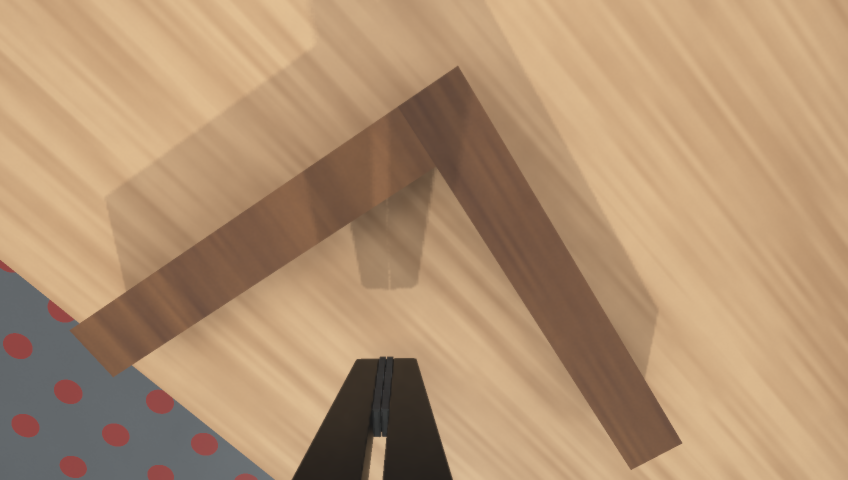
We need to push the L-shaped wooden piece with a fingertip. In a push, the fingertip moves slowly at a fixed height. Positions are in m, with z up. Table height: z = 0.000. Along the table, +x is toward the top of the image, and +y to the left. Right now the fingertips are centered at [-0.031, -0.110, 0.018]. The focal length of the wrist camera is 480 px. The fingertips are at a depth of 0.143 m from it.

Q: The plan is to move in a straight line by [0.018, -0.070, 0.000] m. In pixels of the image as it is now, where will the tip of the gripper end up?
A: [626, 312]

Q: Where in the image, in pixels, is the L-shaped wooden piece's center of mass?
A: [415, 258]

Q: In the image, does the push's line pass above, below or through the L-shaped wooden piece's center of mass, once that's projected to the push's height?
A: Below it

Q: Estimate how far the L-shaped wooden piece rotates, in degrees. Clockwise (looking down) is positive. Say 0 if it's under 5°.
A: -18

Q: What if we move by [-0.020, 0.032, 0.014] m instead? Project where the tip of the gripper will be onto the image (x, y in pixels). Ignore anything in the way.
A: [269, 457]

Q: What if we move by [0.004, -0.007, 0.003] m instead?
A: [409, 360]

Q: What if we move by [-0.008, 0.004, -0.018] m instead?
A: [380, 359]
